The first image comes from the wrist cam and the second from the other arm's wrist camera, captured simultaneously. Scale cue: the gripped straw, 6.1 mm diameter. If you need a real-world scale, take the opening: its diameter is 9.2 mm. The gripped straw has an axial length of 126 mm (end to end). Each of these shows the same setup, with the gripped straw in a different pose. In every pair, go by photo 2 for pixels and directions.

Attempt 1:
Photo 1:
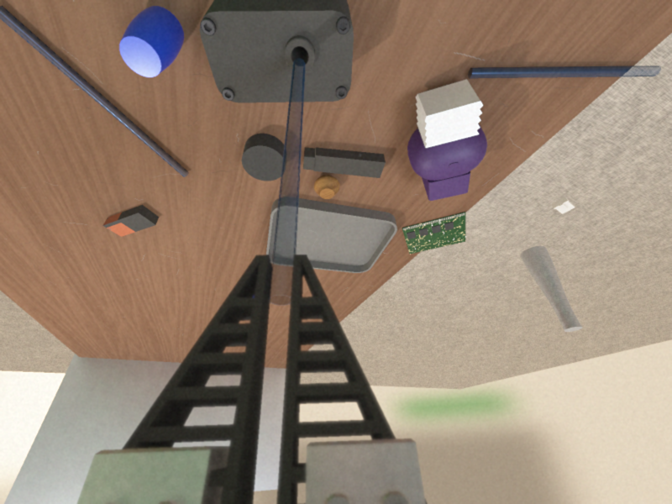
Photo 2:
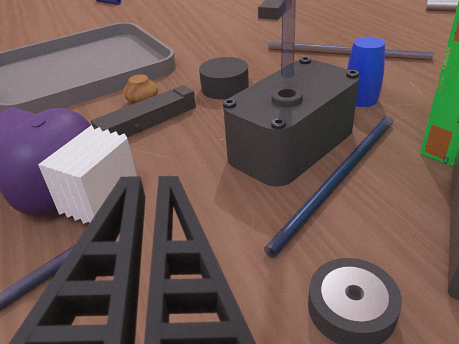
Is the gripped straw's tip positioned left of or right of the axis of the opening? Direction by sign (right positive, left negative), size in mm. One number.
0.0
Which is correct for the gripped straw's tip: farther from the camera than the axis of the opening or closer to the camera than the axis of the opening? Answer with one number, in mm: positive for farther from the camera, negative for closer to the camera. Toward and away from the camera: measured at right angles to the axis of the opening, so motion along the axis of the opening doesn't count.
0.0

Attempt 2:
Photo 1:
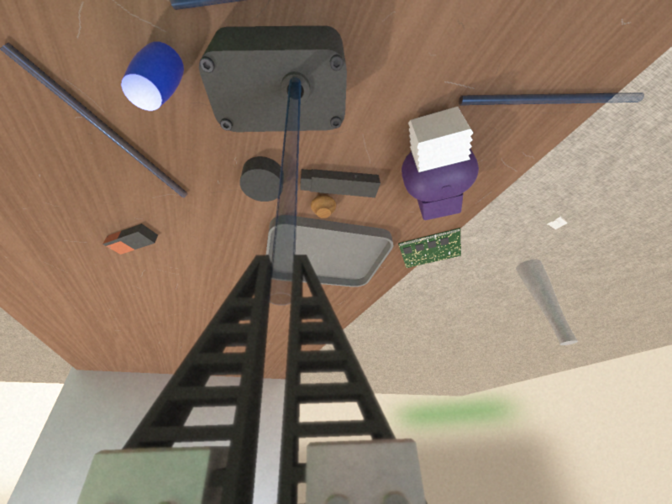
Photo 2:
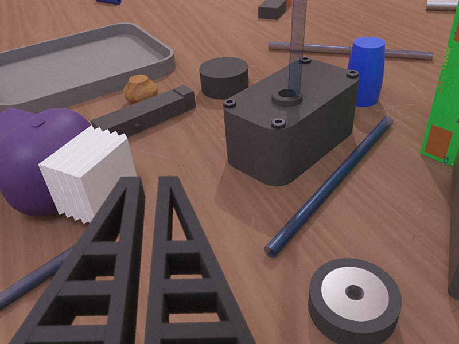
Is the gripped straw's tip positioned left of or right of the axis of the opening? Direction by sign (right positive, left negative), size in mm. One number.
3.4
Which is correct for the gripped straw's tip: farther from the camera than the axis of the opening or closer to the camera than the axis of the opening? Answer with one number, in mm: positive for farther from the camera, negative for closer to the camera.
-3.1
